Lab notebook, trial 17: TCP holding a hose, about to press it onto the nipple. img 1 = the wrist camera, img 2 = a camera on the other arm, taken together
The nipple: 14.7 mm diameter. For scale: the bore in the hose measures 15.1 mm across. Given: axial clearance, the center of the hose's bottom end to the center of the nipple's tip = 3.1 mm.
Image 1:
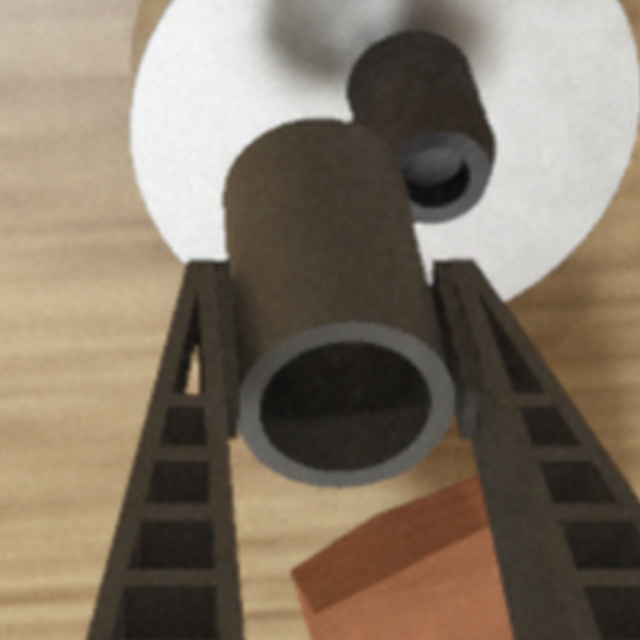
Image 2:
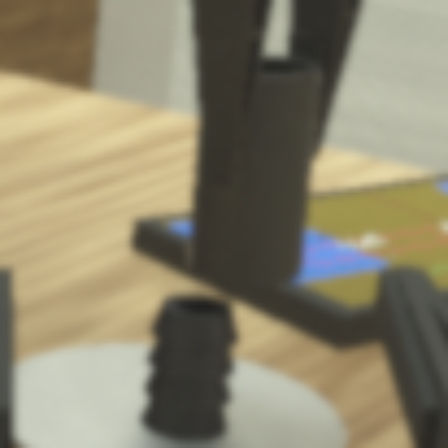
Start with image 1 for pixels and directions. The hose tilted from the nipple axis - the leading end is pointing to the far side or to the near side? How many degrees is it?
2° to the near side

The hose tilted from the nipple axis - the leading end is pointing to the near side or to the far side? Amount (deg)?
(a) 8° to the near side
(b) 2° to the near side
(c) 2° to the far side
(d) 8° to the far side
b

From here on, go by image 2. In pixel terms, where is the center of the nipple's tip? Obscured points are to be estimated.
[197, 305]

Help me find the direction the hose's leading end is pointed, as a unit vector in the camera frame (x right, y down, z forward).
[-0.04, 0.95, 0.32]

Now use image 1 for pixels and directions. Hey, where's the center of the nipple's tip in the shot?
[435, 178]

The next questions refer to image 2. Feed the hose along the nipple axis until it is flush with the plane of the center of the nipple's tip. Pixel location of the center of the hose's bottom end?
[242, 287]

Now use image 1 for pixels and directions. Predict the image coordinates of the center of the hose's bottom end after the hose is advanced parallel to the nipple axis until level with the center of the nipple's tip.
[310, 179]

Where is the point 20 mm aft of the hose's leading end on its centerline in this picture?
[330, 310]

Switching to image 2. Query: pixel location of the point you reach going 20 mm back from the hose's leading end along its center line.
[254, 151]

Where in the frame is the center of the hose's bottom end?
[244, 269]

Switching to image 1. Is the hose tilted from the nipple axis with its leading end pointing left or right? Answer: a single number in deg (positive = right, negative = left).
1

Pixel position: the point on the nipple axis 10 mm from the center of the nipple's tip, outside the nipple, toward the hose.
[450, 228]

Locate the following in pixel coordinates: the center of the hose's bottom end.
[312, 194]

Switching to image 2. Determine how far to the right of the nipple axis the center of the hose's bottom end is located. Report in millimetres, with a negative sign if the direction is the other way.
6.8

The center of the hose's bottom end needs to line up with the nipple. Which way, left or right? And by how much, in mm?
6.8 mm left
